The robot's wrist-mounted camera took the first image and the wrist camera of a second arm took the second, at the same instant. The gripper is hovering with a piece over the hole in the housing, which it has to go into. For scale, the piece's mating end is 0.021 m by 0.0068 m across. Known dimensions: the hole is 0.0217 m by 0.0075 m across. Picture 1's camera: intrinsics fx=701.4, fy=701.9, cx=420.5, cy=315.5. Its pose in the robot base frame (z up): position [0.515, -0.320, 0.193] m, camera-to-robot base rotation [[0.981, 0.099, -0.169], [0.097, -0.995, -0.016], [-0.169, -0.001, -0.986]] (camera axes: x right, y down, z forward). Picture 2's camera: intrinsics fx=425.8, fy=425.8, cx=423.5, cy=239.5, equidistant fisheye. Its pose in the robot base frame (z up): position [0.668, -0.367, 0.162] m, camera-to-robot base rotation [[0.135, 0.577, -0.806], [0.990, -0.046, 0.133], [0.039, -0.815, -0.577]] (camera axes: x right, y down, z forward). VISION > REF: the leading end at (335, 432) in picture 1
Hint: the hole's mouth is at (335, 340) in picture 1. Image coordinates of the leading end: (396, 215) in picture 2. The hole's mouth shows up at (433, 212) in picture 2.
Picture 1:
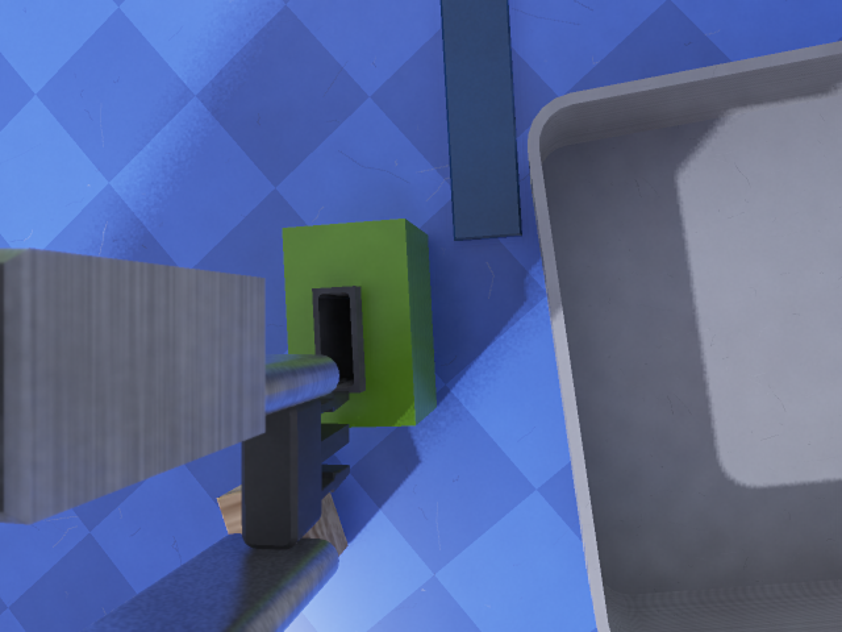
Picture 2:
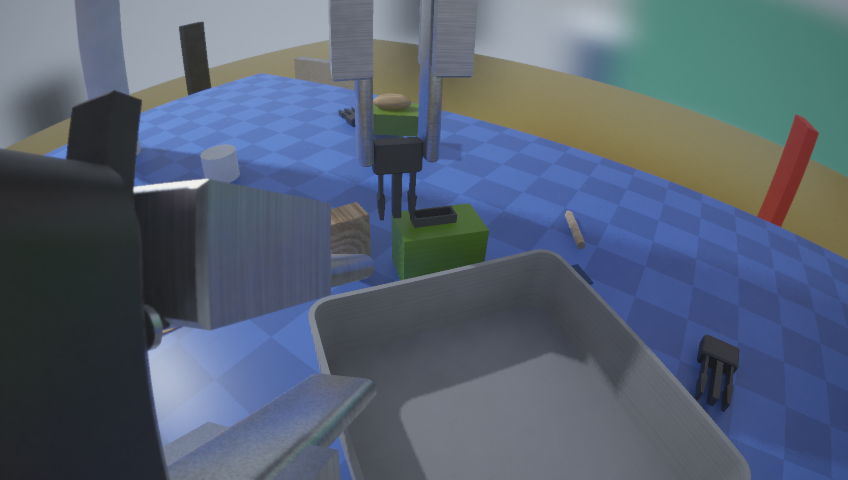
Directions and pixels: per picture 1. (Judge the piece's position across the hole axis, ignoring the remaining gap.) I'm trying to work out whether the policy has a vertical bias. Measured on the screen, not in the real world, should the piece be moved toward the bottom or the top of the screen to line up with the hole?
Top
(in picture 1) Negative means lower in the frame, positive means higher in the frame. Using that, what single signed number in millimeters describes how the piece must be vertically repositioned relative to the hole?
+19.8 mm
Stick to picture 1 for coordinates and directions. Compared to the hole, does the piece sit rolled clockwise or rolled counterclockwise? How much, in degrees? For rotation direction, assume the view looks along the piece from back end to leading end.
clockwise, 3°
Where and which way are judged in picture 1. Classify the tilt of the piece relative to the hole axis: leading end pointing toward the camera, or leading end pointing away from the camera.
away
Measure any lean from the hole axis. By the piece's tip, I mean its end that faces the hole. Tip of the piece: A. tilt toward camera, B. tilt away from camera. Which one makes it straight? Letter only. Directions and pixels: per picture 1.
A
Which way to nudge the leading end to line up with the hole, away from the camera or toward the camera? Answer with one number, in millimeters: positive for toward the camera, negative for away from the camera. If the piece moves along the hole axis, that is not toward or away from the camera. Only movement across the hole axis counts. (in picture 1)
6.9
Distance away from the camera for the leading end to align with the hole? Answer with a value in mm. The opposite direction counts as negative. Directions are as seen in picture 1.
-6.9
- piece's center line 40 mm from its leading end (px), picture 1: (276, 470)
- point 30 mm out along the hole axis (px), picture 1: (289, 345)
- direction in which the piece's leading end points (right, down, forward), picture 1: [0.13, 0.00, 0.99]
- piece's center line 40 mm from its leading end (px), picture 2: (397, 148)
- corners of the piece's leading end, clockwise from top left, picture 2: (378, 213), (411, 210), (414, 217), (380, 220)
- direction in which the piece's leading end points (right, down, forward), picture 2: [-0.05, 0.79, 0.61]
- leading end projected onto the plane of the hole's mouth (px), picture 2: (396, 215)
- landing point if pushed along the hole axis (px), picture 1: (335, 432)
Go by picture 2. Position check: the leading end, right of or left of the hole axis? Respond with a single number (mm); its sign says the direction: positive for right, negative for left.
-20.4
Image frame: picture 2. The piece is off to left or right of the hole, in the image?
Left
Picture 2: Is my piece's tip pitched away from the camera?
Yes.
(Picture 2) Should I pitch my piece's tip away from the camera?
No.
